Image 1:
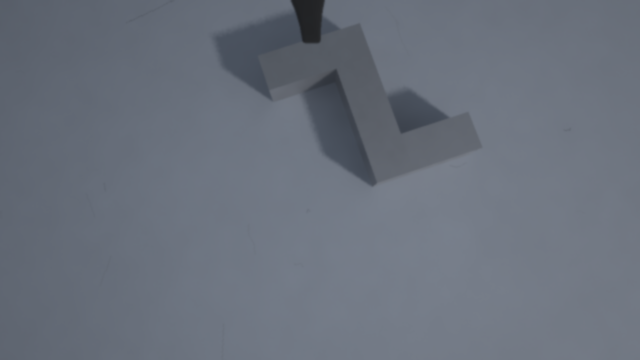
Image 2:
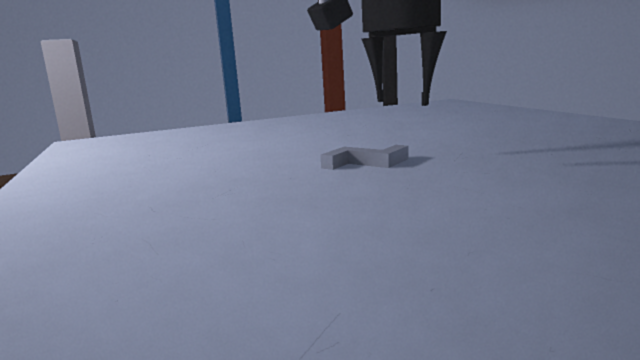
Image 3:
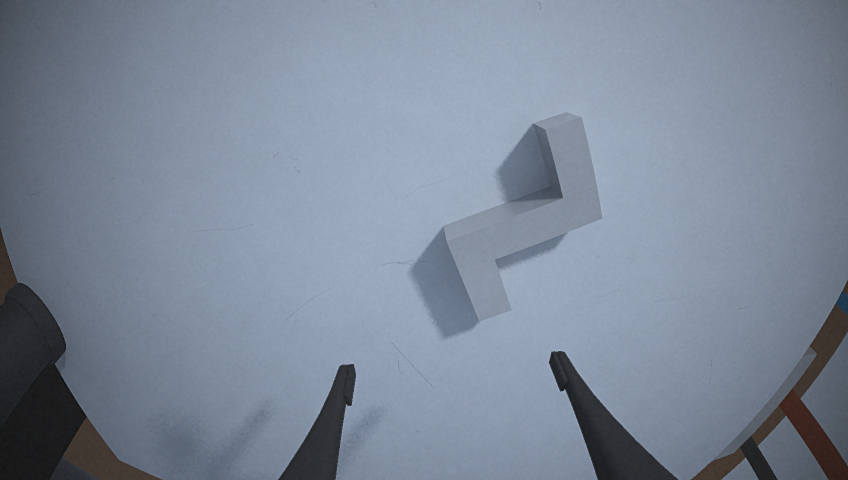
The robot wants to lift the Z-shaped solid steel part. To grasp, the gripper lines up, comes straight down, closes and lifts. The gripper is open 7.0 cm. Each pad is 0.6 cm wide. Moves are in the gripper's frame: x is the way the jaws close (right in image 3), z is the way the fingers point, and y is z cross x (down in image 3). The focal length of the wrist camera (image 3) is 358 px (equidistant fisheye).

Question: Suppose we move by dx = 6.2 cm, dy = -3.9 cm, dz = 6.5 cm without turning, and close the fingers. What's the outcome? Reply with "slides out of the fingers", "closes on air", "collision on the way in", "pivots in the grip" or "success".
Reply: success

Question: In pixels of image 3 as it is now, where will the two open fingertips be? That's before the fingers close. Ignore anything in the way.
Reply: (498, 193) and (628, 191)

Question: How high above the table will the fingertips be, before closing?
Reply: 0.8 cm
